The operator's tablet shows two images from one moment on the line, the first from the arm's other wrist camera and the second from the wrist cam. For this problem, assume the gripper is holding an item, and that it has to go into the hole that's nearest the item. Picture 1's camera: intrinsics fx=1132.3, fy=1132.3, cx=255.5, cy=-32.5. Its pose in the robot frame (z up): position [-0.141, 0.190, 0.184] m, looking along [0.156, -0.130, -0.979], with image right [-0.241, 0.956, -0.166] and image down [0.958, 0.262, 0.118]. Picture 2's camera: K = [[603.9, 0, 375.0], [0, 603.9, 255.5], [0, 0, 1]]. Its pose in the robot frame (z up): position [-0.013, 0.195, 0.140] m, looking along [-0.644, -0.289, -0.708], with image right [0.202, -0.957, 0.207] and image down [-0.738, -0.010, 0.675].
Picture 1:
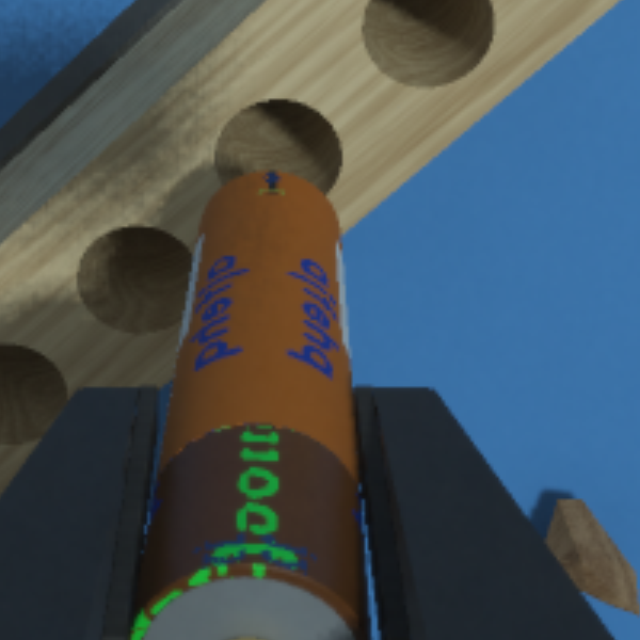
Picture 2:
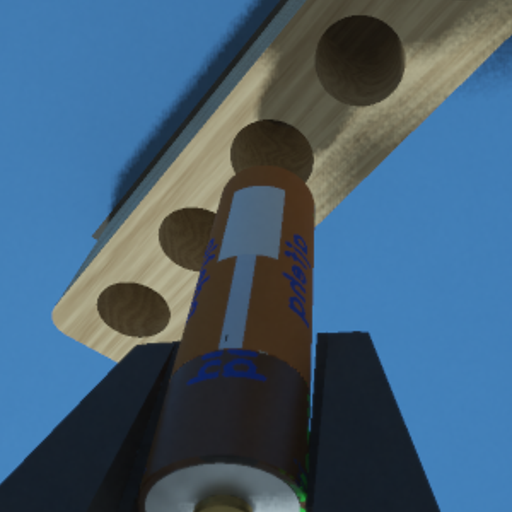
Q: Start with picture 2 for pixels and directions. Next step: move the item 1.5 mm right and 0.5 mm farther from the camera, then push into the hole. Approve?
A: No. That move goes the wrong way. Swing the item's tail end 2.3° left, pivoting on its tip. Shift the item 1.5 mm left and 0.5 mm farther from the camera. Then push it straight in.
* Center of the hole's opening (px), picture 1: [278, 158]
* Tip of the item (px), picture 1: [269, 234]
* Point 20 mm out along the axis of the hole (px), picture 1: [281, 227]
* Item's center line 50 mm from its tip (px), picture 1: [256, 520]
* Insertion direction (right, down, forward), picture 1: [0.00, -0.29, 0.96]
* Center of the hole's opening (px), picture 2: [272, 159]
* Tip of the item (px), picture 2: [268, 206]
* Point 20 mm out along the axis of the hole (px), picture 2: [261, 201]
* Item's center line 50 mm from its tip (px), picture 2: [239, 403]
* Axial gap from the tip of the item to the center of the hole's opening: 21.9 mm
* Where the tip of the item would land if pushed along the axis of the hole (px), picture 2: [279, 158]
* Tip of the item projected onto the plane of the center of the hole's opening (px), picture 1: [267, 158]
